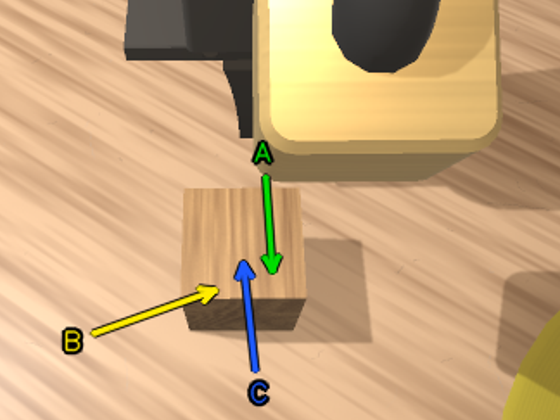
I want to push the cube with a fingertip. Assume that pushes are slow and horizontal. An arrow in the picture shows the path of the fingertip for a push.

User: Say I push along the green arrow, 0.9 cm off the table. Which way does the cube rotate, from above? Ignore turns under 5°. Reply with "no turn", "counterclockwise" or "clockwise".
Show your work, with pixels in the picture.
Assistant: The push goes from (265, 177) to (272, 270).
In the picture, it goes mostly down.
The center of mass is at (241, 263). Projected to the push's height, it's at (241, 273).
The push's line passes right of the center of mass.
Pushing down, right of the center of mass, turns it clockwise.
Answer: clockwise
